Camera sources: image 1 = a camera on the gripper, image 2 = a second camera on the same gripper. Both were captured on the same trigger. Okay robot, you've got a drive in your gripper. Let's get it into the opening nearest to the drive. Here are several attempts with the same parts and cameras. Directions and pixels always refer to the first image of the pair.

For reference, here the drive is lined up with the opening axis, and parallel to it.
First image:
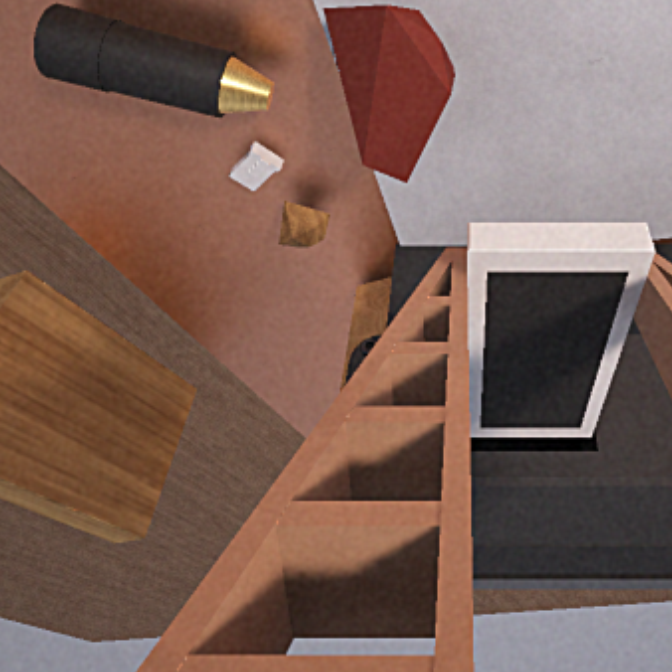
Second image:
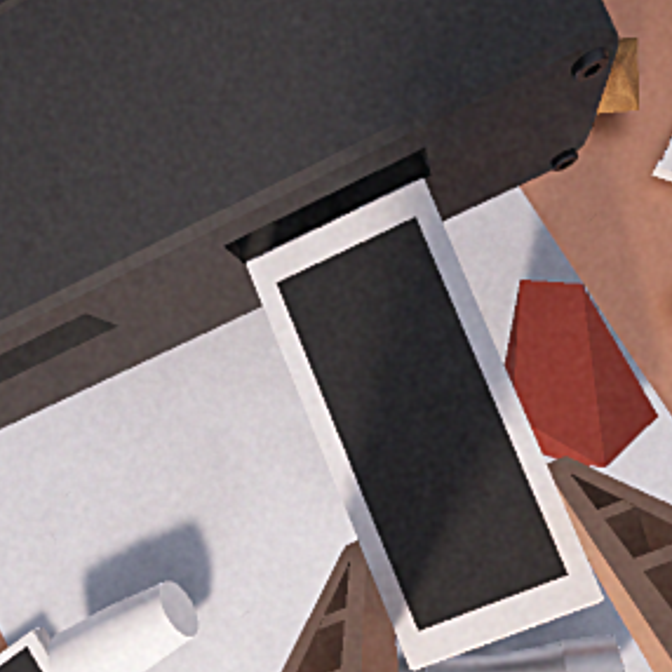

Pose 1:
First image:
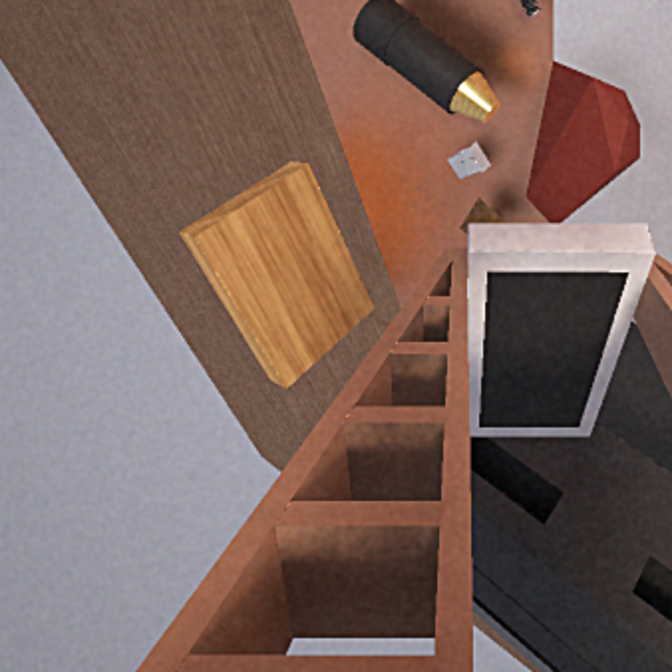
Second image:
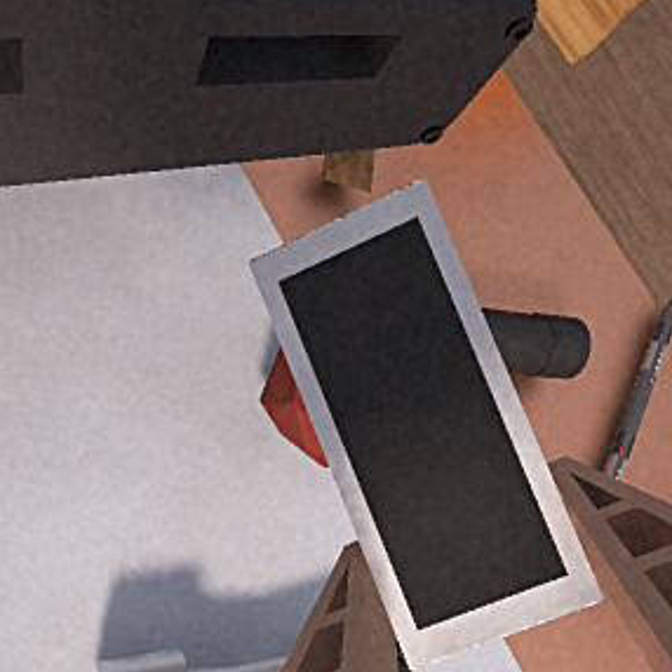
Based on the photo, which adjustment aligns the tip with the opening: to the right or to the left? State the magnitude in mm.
4.0 mm left
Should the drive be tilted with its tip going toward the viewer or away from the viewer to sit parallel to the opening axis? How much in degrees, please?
2 deg toward
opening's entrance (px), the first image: (501,469)
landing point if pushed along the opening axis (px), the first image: (516,471)

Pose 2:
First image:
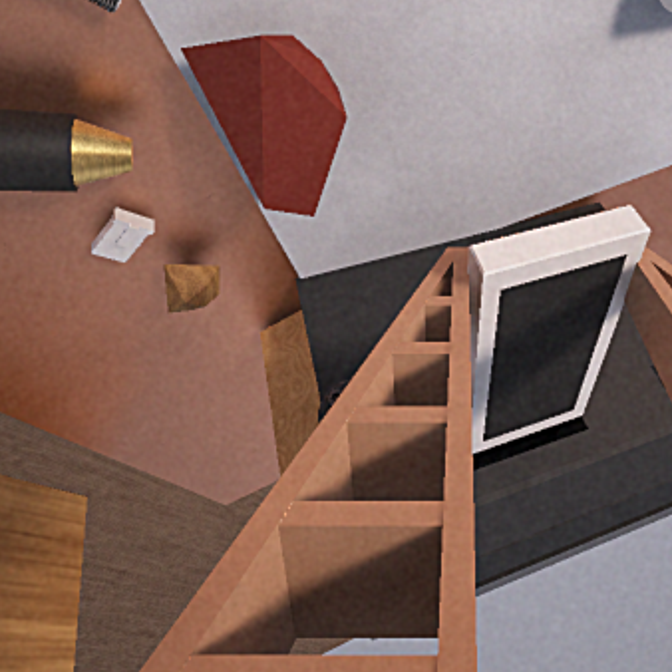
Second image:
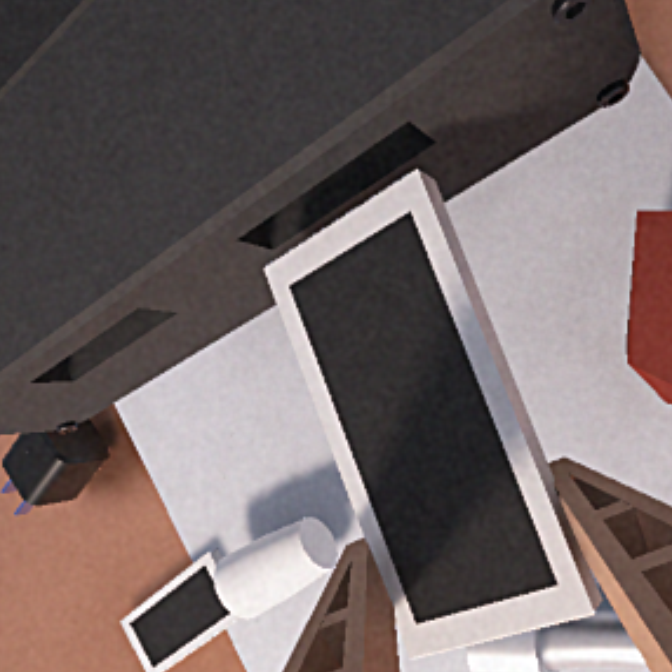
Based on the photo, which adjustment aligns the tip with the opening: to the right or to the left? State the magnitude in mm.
0.1 mm left
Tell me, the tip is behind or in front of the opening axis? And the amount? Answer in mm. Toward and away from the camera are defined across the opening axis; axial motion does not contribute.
0.3 mm in front
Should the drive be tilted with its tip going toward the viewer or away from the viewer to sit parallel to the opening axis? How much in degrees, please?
0 deg
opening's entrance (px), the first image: (519,431)
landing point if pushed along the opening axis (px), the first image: (519,433)

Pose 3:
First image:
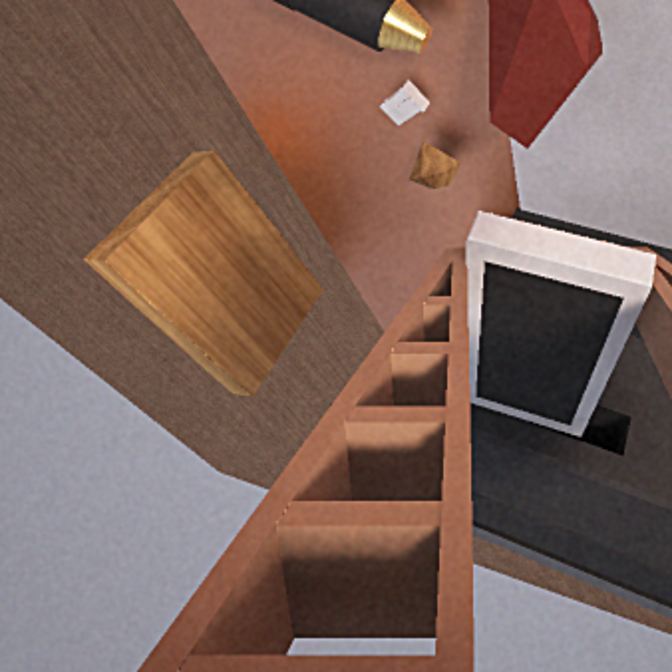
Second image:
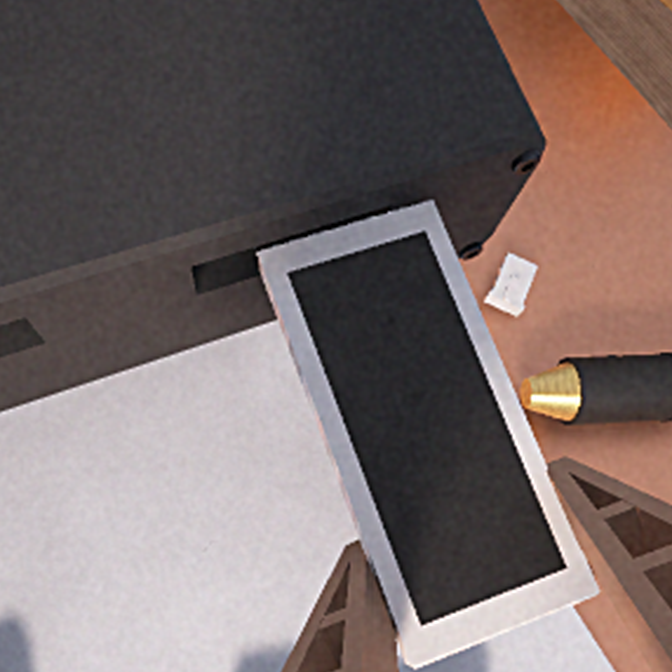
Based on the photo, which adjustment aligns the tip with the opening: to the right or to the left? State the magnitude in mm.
8.7 mm right
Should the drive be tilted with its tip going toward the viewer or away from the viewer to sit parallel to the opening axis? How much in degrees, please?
2 deg toward
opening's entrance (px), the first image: (559,412)
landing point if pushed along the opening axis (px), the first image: (523,408)

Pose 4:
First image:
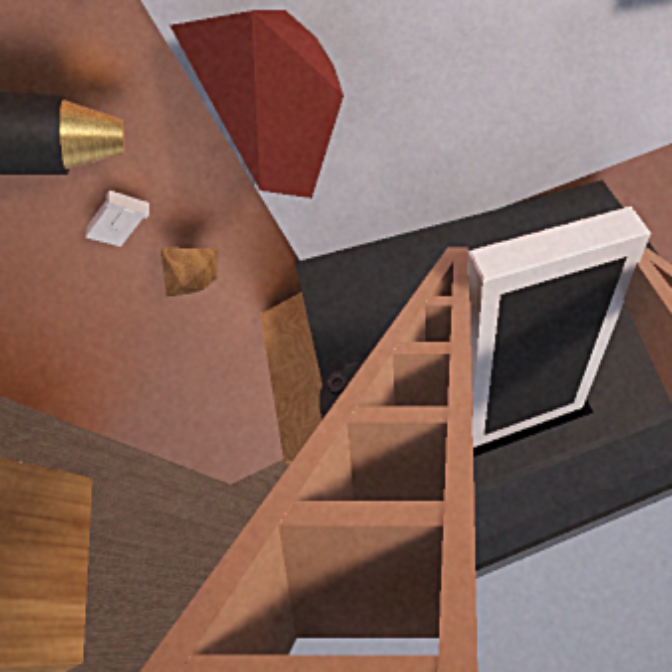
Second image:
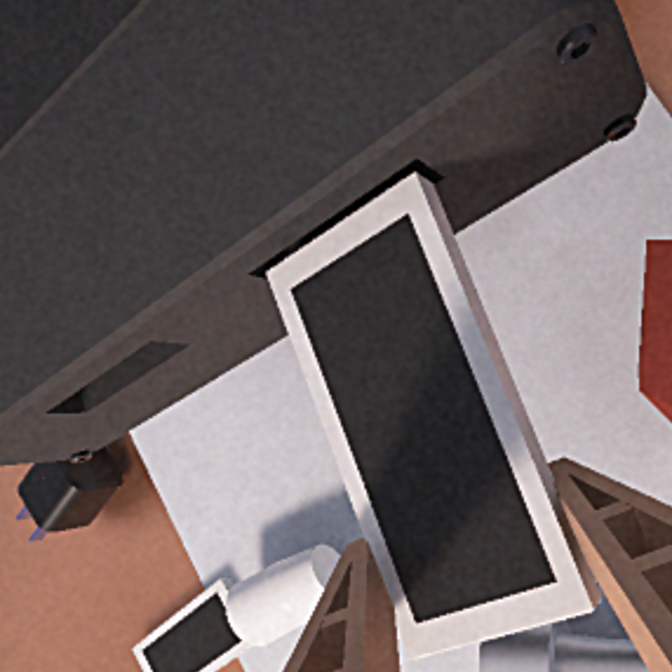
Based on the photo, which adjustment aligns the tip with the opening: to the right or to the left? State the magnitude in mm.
0.3 mm right
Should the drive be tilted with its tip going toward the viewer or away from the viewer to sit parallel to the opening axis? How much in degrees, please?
0 deg
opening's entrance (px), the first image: (523,416)
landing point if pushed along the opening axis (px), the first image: (522,416)

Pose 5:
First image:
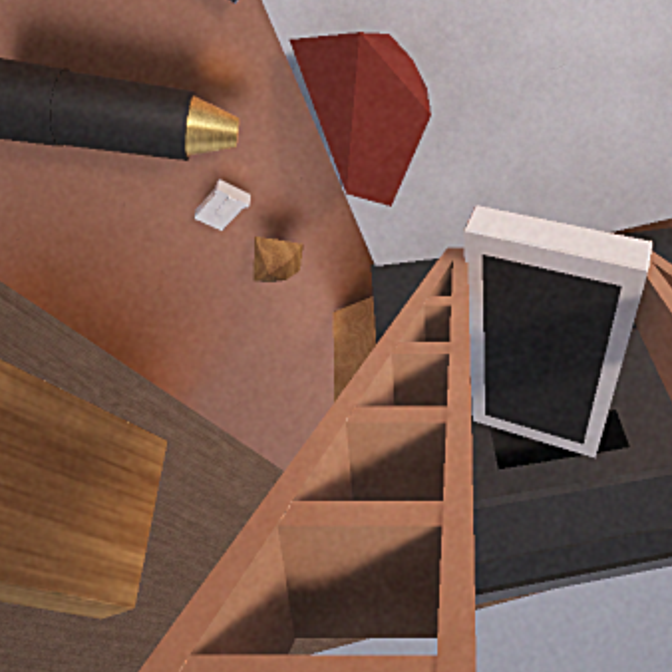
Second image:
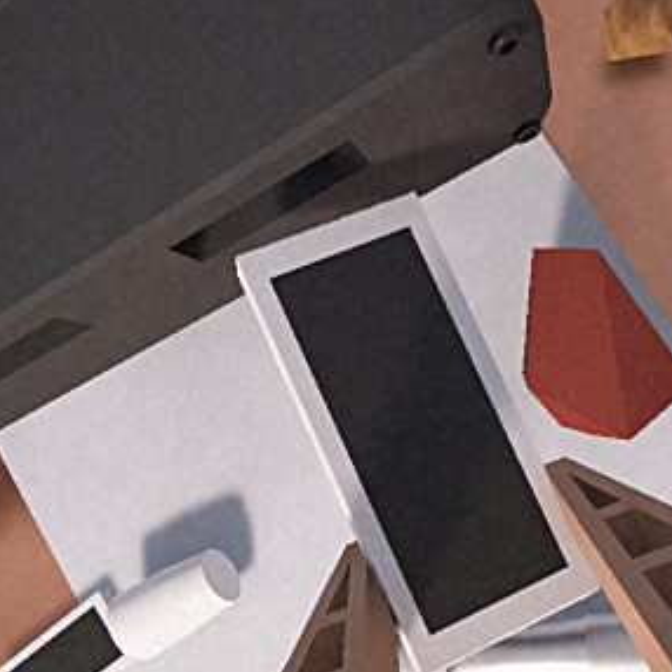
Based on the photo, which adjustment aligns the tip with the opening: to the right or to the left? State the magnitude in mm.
6.1 mm right
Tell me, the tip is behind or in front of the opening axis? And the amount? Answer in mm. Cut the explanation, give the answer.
2.8 mm in front
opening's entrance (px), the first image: (559,438)
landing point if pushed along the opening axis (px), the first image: (532,441)
